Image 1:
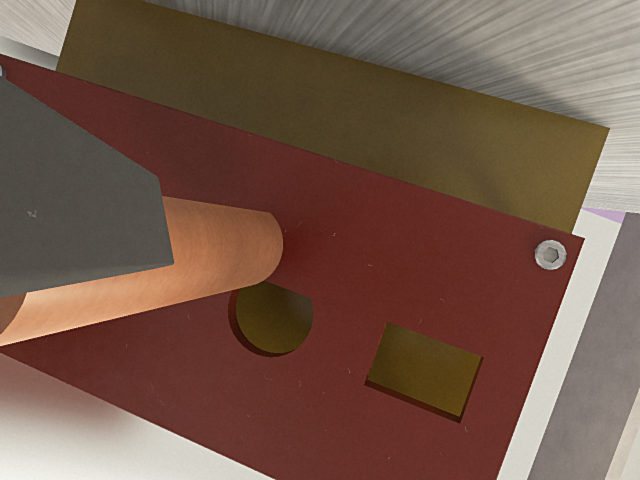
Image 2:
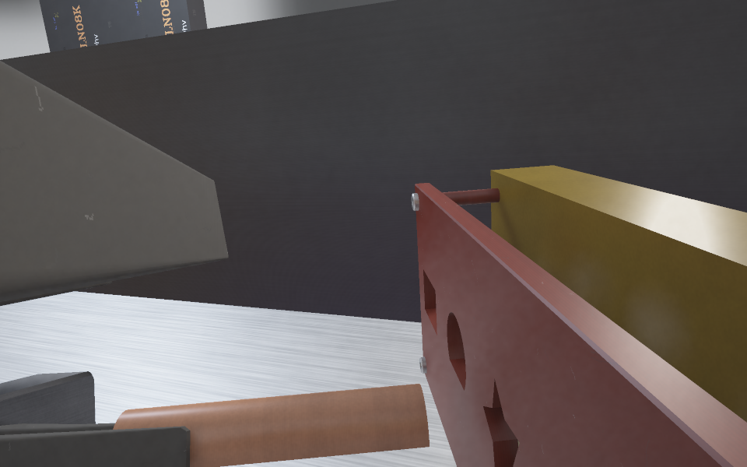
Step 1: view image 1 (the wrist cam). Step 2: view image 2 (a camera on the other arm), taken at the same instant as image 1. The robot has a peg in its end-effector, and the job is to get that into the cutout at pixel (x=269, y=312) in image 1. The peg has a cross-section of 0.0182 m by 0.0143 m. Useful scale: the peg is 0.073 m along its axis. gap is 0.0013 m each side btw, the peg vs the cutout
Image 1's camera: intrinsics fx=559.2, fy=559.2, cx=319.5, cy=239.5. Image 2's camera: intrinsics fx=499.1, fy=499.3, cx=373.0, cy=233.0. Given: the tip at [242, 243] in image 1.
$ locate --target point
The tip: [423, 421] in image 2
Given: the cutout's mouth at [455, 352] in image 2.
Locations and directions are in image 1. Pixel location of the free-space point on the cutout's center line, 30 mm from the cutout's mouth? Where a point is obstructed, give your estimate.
[217, 331]
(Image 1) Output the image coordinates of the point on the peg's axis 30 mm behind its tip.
[176, 245]
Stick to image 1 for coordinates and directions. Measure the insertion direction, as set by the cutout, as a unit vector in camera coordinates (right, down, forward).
[0.22, 0.01, 0.97]
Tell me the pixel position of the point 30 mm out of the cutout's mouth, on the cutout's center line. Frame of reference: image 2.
[340, 363]
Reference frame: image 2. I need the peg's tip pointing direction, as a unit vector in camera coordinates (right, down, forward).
[1.00, -0.07, 0.05]
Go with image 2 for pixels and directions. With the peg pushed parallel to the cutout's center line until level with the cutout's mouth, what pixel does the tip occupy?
[464, 416]
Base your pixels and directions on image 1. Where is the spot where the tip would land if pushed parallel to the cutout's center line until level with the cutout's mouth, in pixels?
[258, 244]
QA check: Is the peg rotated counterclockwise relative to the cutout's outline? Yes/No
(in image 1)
Yes
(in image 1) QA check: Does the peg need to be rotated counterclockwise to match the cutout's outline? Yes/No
No
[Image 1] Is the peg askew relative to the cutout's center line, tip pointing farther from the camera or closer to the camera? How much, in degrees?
0 deg
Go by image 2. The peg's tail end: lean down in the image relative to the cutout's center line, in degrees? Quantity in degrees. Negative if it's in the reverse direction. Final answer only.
-1
